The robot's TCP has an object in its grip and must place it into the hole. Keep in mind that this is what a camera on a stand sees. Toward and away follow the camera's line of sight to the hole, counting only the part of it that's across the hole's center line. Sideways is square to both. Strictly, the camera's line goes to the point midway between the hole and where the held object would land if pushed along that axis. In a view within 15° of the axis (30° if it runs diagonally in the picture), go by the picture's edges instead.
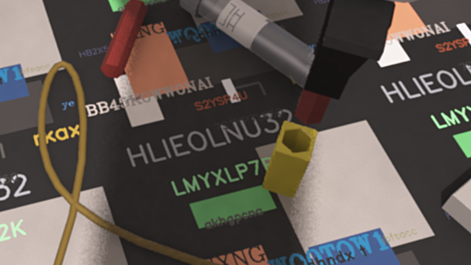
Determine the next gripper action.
It's lined up and straight, so slide it straight in.

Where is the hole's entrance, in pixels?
(297, 140)

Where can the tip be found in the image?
(308, 113)

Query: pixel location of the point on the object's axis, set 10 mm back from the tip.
(313, 100)

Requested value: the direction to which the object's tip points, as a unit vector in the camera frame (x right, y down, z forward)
[0.02, 0.60, 0.80]

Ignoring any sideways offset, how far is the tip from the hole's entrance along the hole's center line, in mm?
24 mm

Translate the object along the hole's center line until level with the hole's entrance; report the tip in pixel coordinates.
(298, 140)

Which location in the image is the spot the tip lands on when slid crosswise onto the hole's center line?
(307, 113)
